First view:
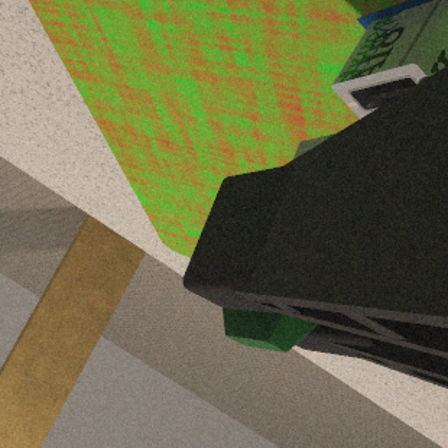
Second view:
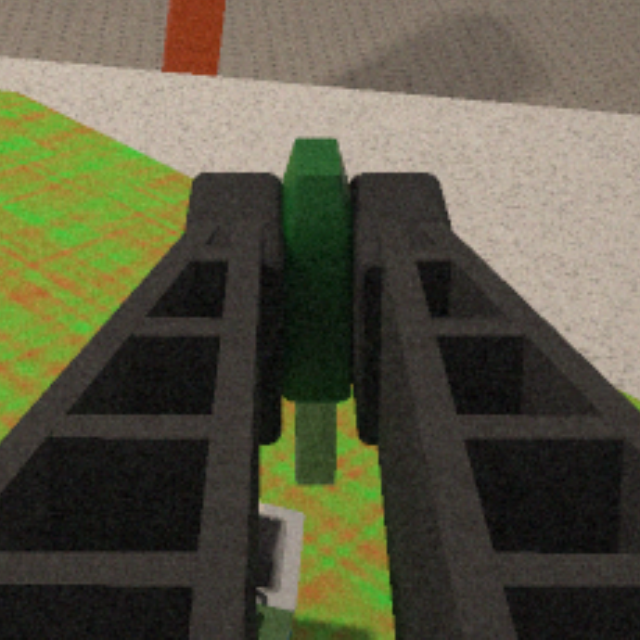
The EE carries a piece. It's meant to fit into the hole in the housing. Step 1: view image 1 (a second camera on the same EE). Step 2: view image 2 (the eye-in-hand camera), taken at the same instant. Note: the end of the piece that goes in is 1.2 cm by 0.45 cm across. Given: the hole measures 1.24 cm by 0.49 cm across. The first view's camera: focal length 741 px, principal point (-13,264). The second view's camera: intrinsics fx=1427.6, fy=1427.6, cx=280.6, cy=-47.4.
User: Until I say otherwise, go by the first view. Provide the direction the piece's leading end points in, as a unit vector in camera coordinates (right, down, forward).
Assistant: [0.40, -0.91, 0.12]
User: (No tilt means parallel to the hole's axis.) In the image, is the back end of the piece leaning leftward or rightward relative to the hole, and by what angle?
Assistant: Rightward, 9°
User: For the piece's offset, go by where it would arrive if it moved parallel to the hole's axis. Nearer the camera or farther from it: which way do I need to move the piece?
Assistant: Farther from it.
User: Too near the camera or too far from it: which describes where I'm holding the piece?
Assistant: Too near the camera.
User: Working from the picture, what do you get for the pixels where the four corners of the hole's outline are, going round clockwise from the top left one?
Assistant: (349,92), (410,76), (427,96), (365,110)
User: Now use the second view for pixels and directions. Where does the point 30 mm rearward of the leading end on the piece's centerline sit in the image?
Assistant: (316,216)
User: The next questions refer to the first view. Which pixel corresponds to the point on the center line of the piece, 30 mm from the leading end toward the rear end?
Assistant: (270,303)
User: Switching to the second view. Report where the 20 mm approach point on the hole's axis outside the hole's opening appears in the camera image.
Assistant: (294,405)
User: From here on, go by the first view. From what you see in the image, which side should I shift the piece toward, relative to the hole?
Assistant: The right
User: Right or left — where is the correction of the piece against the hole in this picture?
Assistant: Right
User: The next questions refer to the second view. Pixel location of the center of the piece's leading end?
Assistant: (314,456)
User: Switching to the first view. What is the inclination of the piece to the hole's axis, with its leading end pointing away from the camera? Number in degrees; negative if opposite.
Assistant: -8
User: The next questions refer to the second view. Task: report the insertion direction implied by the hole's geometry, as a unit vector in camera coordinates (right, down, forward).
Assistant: [-0.21, 0.94, 0.27]
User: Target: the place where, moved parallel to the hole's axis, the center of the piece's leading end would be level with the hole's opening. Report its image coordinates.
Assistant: (290,553)
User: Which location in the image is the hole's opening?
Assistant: (259,550)
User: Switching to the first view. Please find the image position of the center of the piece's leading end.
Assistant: (333,141)
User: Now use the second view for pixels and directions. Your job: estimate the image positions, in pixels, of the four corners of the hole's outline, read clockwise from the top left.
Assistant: (243,512), (283,521), (275,591), (233,581)
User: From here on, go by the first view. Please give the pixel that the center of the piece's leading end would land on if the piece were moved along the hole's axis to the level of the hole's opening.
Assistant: (370,80)
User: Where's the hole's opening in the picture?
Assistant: (386,94)
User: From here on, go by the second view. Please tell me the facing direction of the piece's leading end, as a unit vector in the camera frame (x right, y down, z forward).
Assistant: [0.00, 0.97, 0.24]
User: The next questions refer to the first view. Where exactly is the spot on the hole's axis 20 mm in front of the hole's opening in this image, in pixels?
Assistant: (332,184)
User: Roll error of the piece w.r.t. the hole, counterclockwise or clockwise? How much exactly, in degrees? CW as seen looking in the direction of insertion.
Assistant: Counterclockwise, 4°
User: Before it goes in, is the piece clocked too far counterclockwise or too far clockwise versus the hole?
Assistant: counterclockwise
